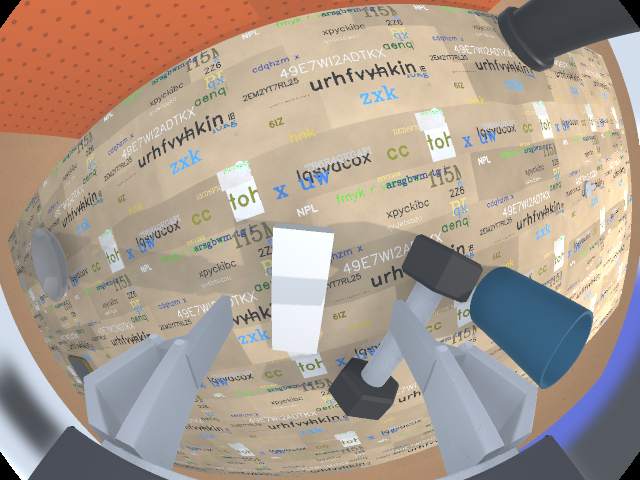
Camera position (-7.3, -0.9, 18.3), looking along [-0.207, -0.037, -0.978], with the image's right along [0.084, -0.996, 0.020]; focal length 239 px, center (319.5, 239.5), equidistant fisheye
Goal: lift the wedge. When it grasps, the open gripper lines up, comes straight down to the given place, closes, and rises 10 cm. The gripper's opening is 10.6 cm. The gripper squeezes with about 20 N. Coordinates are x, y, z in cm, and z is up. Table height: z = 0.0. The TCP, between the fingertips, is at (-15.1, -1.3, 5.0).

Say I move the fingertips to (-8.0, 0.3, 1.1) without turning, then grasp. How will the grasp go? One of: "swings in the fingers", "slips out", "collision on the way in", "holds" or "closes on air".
closes on air

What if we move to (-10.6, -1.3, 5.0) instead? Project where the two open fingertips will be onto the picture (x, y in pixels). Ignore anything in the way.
(229, 245) and (404, 250)

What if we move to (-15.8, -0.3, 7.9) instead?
(202, 343) and (387, 351)

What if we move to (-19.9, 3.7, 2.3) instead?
(193, 335) and (312, 346)
